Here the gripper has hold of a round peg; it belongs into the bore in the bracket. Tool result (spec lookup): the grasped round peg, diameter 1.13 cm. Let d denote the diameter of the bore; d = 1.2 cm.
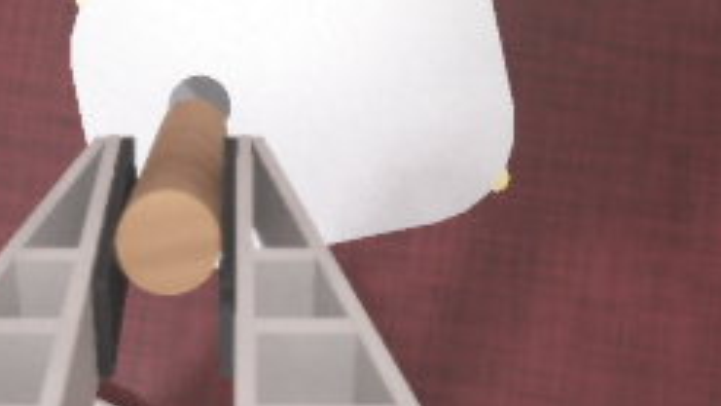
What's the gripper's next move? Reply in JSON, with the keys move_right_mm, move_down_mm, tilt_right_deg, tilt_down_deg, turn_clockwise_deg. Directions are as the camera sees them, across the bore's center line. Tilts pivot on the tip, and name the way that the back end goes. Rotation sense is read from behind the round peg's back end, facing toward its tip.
{"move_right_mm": 0.0, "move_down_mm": -0.3, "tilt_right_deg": 0, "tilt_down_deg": 0, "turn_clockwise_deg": 0}
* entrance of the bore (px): (199, 106)
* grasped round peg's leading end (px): (193, 132)
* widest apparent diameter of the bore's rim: 63 px
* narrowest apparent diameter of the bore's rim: 62 px
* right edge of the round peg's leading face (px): (227, 132)
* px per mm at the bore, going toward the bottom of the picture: 5.2
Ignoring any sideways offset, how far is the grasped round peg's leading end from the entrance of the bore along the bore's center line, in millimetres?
Can't tell exactly when looking along the axis: probably 10 to 30 mm. A look from the side would settle it.
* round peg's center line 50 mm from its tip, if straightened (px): (171, 222)
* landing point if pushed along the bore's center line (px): (199, 107)
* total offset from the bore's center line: 0.3 mm
